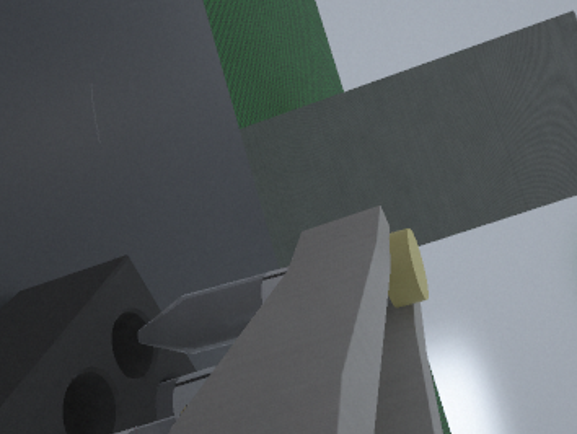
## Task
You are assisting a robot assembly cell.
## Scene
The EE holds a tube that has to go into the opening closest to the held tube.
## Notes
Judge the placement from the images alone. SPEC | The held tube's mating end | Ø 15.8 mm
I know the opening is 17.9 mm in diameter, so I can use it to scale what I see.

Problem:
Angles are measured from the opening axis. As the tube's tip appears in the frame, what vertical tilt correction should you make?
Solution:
Tip tilted down
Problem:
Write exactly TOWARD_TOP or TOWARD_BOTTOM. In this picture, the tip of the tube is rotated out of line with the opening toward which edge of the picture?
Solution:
TOWARD_TOP
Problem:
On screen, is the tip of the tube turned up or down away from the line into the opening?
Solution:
up
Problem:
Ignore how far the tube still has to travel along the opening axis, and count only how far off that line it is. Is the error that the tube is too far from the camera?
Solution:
Yes
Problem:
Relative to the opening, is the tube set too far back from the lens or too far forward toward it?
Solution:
Too far back from the lens, 1.5 mm.
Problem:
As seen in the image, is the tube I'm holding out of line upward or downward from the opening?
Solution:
upward
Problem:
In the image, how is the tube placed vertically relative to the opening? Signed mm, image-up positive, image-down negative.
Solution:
+1.3 mm
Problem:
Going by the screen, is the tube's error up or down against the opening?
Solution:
The error is up on the screen.
